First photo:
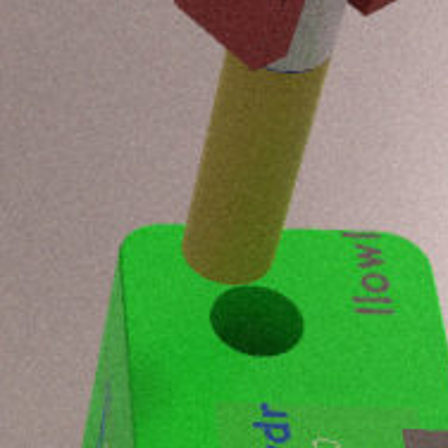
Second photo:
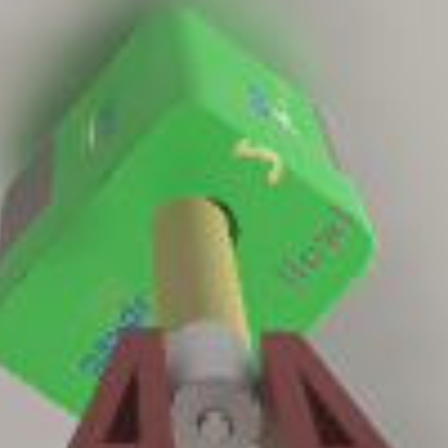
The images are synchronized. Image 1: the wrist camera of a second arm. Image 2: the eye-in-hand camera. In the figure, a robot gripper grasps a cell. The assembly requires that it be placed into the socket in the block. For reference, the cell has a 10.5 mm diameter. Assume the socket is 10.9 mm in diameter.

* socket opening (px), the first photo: [256, 320]
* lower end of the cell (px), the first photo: [227, 252]
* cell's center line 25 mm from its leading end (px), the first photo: [268, 91]
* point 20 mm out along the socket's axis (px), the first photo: [290, 202]
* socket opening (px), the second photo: [199, 232]
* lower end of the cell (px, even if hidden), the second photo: [187, 230]
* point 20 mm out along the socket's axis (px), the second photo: [210, 304]
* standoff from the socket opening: 9 mm
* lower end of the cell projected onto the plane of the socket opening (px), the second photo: [183, 200]
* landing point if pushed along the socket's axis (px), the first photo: [214, 303]

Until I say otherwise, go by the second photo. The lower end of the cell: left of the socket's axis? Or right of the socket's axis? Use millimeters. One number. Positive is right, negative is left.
-2

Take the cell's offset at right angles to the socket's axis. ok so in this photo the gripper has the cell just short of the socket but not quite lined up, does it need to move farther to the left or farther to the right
farther to the right

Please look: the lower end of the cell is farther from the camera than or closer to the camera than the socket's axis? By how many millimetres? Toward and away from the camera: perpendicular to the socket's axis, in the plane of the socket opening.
closer, 5 mm

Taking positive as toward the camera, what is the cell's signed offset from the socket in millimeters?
+5 mm

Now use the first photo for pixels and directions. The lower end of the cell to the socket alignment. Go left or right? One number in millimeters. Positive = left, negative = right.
-5
